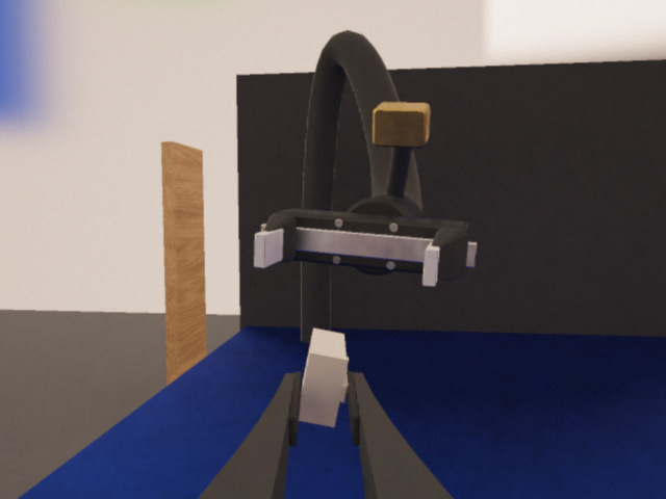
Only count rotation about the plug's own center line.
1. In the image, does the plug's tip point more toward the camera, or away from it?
away

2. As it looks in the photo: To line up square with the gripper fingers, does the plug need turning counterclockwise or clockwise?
counterclockwise

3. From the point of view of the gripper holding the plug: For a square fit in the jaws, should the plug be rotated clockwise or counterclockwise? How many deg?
counterclockwise, 11 deg

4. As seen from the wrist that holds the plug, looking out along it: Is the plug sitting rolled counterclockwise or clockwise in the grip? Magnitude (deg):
clockwise, 11 deg

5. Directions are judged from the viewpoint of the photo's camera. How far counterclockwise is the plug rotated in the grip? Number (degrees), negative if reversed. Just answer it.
-11
